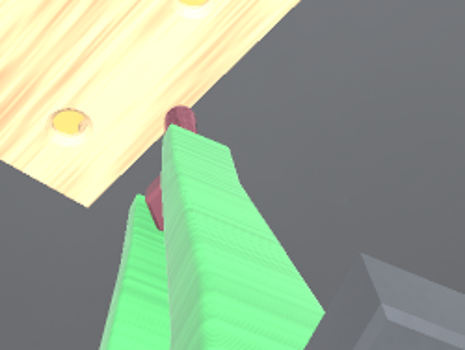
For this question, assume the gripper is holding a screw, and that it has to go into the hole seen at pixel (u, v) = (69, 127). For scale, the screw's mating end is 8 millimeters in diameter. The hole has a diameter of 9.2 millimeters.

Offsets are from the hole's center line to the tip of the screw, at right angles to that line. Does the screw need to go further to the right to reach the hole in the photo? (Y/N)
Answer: N
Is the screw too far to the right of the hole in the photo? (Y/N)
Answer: Y
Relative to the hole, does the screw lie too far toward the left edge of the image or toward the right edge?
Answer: It lies too far toward the right edge.
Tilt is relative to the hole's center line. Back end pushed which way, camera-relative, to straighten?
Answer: Away from the camera.
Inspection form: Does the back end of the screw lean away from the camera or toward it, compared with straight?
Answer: The back end leans 15° toward the camera.
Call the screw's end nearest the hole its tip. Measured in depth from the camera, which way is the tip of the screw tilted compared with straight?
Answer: Away from the camera
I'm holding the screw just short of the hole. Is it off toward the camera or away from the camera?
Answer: It's off toward the camera.
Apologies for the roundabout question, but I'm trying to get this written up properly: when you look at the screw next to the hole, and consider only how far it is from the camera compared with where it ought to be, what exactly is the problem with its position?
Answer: It's too close to the camera
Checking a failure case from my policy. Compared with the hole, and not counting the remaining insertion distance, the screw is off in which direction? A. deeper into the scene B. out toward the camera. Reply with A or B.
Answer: B
